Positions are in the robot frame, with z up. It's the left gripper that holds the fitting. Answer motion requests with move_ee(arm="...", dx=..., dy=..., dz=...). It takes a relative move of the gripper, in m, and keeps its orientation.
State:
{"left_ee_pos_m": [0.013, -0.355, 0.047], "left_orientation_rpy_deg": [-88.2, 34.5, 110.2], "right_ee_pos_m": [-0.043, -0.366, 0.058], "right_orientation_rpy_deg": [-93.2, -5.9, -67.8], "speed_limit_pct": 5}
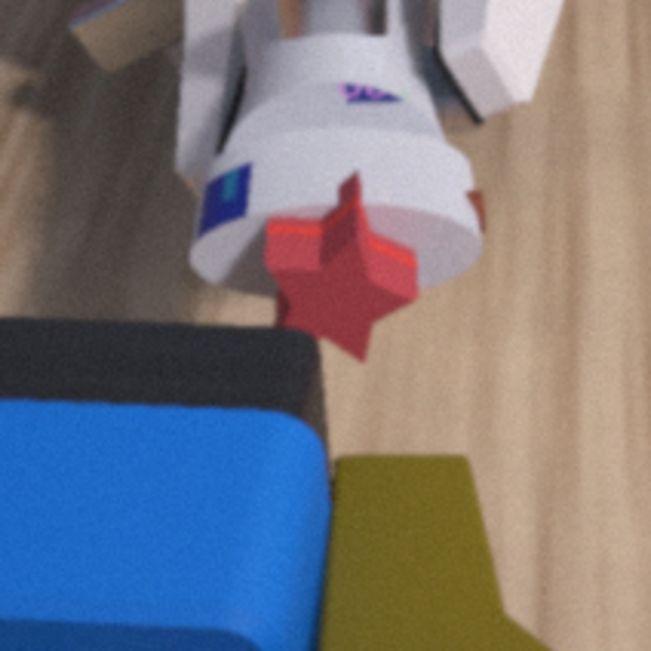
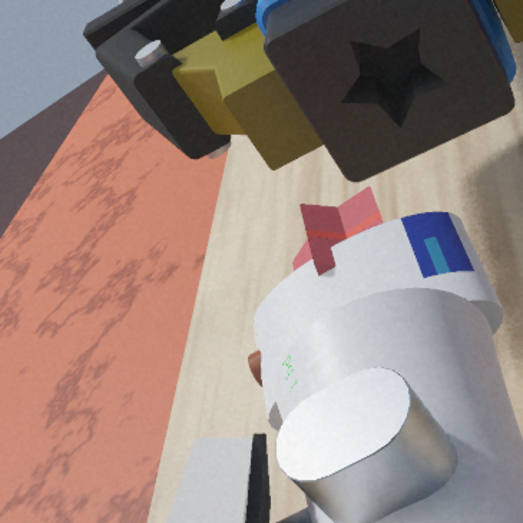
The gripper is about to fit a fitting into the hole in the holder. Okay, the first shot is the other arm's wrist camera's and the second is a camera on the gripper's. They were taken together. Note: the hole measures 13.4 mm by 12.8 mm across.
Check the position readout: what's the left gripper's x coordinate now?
0.013

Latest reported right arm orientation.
[-93.2, -5.9, -67.8]
